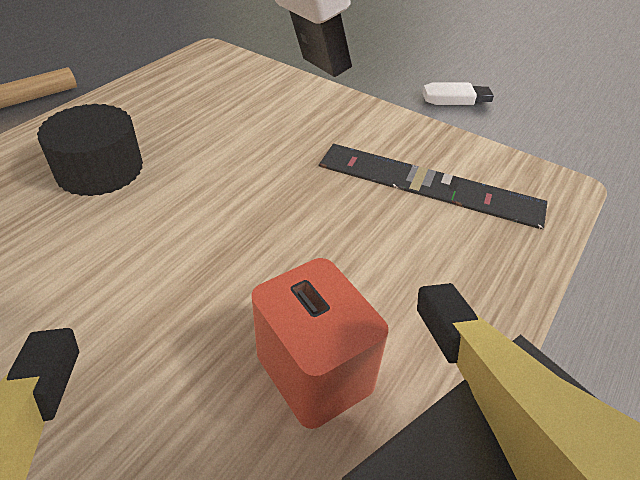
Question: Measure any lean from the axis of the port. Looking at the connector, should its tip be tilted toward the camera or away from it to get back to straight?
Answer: toward
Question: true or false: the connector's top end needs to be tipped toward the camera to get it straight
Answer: false
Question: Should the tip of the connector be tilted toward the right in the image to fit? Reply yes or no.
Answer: no
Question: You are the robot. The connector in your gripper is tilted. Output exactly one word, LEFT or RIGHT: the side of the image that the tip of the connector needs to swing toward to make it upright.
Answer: LEFT
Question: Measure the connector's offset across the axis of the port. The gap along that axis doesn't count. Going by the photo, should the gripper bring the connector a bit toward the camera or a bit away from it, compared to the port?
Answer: A bit away from the camera, 2.1 mm.
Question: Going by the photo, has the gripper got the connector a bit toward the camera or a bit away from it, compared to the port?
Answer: A bit toward the camera, 2.1 mm.
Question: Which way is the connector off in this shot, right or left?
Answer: It's off to the right.
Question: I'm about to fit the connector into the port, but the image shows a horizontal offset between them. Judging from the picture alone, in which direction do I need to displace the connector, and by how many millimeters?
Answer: Left, 1.6 mm.
